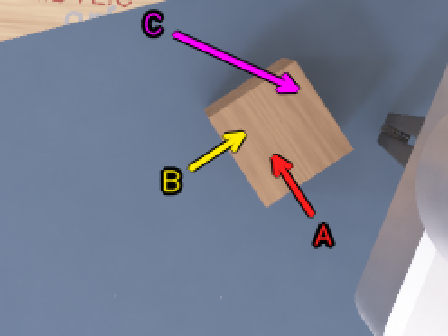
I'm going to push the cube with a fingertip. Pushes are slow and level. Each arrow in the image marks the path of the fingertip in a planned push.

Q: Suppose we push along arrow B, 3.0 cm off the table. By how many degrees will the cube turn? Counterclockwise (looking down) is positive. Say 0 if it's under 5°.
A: -14
